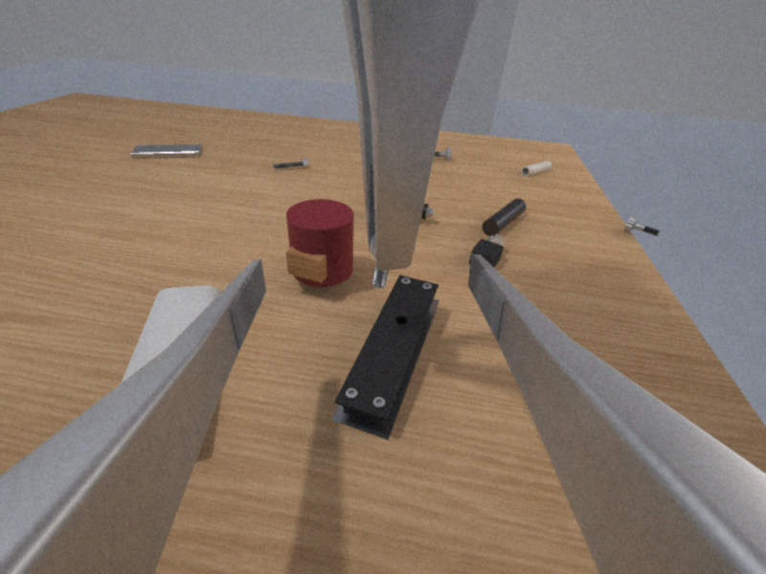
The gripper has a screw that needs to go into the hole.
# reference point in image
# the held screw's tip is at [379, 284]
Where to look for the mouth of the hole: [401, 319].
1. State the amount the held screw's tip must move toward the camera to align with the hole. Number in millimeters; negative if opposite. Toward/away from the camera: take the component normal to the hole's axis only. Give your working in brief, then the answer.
Tip at [379, 284], hole at [401, 319]
Gap along the axis ≈ 26.8 mm
Pushed straight in, it lands at [378, 324]
Its miss has a component of 5.7 px toward the camera
Scale that way ≈ 1.45 px/mm
Offset = 5.7 / 1.45 = 3.9 mm
=> -3.9
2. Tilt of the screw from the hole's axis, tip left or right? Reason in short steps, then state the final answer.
Tip at [379, 284]
10 mm back along its center line: [382, 267]
If it were straight, that would be at [379, 267]
The difference has a component of 3.1 px right
At about 2.28 px/mm, that's 3.1 / 2.28 = 1.4 mm
Its tail end leans asin(1.4 / 10) = 8° that way, so its tip points left
=> Left
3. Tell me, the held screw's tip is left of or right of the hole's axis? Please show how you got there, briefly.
Tip at [379, 284], hole at [401, 319]
Gap along the axis ≈ 26.8 mm
Pushed straight in, it lands at [378, 324]
Its miss has a component of 23.2 px left
Scale that way ≈ 1.98 px/mm
Offset = 23.2 / 1.98 = 11.7 mm
=> Left
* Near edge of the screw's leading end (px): [378, 288]
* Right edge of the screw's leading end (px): [385, 285]
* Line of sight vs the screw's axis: 48 degrees
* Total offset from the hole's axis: 12.4 mm
